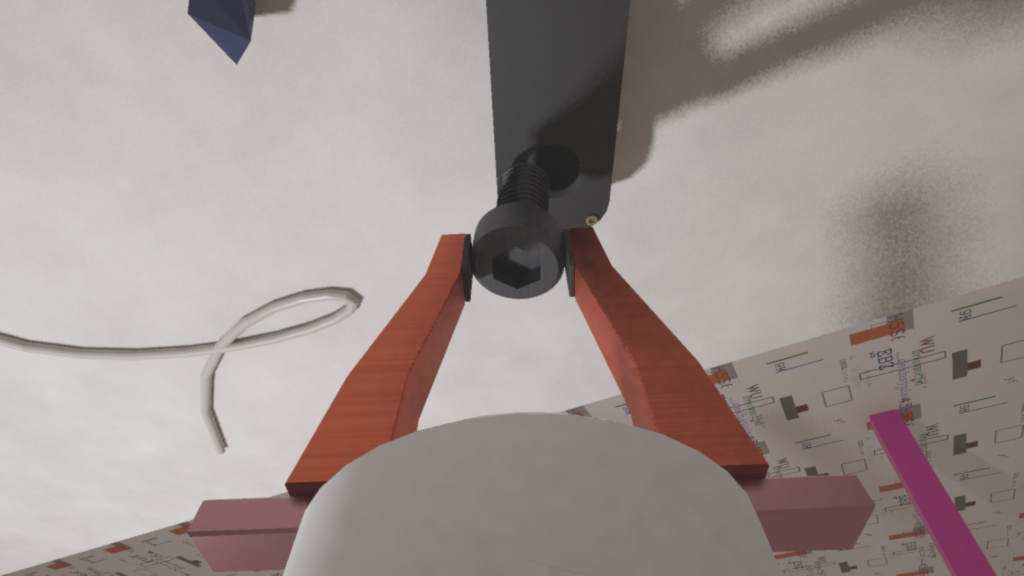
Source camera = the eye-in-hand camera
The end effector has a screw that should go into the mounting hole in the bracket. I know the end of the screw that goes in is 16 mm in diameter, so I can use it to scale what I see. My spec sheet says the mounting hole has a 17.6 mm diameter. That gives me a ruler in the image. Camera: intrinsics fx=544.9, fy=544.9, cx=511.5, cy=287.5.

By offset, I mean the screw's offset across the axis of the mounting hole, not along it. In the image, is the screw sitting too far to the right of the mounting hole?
No

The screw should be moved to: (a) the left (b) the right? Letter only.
b

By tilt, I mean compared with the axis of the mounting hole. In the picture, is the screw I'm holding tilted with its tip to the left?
No

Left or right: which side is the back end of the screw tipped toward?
Left

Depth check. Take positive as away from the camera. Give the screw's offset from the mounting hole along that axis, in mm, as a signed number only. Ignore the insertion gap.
+0.9

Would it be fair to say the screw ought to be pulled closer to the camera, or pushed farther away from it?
pulled
